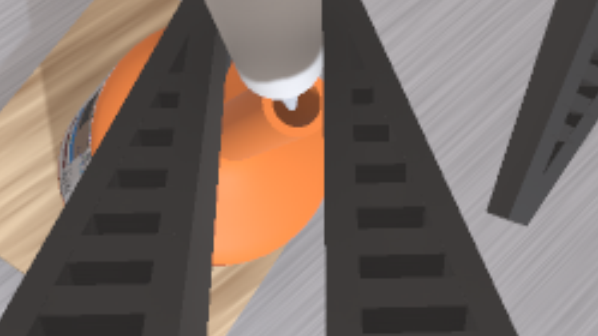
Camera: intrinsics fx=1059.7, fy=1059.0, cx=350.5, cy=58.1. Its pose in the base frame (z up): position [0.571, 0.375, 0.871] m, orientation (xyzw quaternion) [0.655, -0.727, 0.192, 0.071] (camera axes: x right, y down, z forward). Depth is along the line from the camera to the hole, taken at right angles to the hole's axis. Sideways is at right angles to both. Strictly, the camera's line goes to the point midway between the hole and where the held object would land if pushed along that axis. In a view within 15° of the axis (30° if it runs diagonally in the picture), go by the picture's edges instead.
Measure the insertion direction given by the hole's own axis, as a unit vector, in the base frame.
[0.00, 0.00, -1.00]

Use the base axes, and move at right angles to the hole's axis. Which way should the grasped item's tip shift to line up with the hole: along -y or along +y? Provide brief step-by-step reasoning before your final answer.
Move down in the image ≈ -0.5 mm, along [-0.94, -0.33, 0.00]
Move farther from the camera ≈ 2.0 mm, along [0.33, -0.94, 0.00]
y: -0.5 × -0.33 + 2.0 × -0.94 = -1.7 mm
Final answer: -y

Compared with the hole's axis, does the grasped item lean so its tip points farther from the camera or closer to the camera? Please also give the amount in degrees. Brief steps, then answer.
Tip at [291, 106]
50 mm back along its center line: [279, 54]
If it were straight, that would be at [390, 60]
The difference has a component of 90.0 px closer to the camera
At about 6.03 px/mm, that's 90.0 / 6.03 = 14.9 mm
Its rear end leans asin(14.9 / 50) = 17° that way, so its tip points farther from the camera
Final answer: Farther, 17°

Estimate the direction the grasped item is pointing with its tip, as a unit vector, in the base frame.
[-0.05, -0.34, -0.94]

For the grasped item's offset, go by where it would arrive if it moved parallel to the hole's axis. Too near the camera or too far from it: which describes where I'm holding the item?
Too near the camera.

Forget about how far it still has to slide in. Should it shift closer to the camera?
No

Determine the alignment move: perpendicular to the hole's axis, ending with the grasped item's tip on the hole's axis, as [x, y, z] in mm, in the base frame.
[1.2, -1.8, 0.0]
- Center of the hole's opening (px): [296, 101]
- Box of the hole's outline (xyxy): [272, 76, 321, 127]
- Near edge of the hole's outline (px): [274, 112]
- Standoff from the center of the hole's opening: 1.8 mm
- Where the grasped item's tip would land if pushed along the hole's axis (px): [289, 108]
